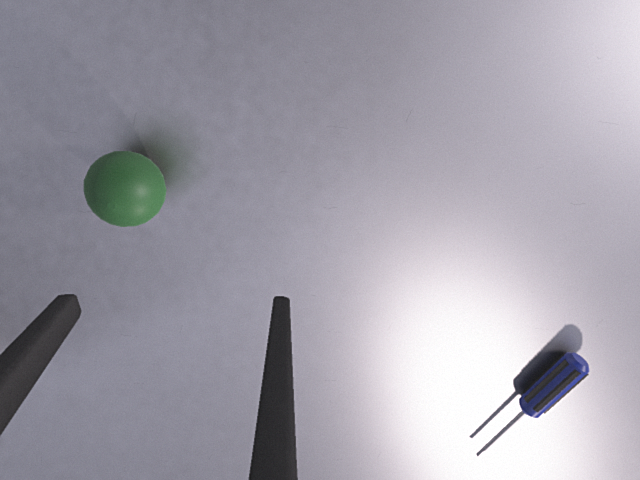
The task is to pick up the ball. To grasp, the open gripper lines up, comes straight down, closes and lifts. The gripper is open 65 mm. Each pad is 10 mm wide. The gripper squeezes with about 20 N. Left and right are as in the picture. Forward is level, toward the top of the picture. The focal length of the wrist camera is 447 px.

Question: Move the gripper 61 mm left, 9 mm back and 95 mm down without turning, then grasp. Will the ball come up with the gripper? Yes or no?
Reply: No

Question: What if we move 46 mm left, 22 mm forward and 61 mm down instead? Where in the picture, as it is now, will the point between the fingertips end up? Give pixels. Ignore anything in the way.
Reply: (100, 174)

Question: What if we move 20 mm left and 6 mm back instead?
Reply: (122, 319)

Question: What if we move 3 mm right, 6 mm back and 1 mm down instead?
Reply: (190, 317)

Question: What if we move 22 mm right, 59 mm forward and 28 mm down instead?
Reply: (238, 106)

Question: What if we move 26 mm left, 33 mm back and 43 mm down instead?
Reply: (157, 302)

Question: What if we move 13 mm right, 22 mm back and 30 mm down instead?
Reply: (234, 302)

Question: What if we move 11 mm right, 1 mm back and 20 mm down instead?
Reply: (222, 273)
